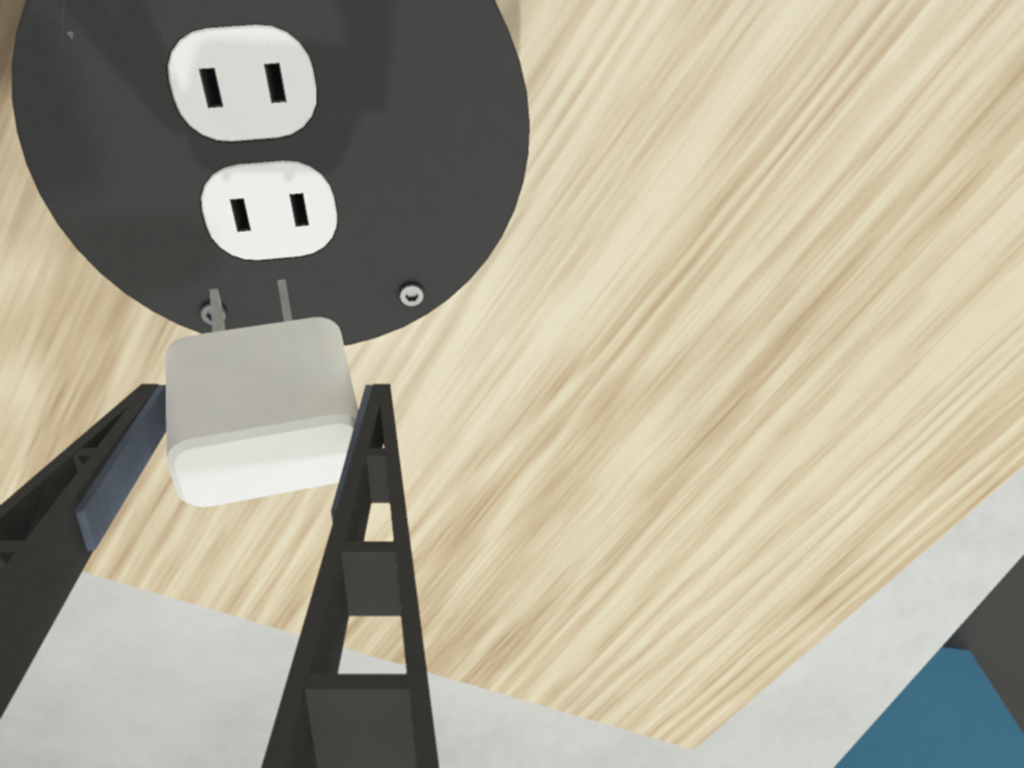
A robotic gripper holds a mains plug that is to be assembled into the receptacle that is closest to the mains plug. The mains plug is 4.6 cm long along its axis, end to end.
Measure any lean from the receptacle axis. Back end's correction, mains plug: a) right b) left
b
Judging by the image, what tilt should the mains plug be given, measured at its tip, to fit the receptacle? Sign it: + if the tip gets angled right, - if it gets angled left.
10°
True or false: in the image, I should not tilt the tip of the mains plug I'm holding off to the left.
True
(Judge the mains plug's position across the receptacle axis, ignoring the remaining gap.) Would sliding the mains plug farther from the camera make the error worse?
Yes
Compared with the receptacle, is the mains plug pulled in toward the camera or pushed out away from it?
Pushed out
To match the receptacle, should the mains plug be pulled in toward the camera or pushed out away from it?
Pulled in
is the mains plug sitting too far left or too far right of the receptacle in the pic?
too far left
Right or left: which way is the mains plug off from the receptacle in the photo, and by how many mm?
Left, 0.7 mm
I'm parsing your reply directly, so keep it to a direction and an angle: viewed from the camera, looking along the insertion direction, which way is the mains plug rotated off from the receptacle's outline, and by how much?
clockwise 2°
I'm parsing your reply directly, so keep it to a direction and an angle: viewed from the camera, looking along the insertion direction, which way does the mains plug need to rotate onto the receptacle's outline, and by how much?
counterclockwise 2°
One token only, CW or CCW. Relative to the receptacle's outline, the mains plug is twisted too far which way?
CW
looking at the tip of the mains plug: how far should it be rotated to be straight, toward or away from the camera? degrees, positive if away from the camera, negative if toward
+4°
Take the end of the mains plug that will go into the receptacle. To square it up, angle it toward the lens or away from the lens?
Away from the lens
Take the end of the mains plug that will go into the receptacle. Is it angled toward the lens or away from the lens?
Toward the lens
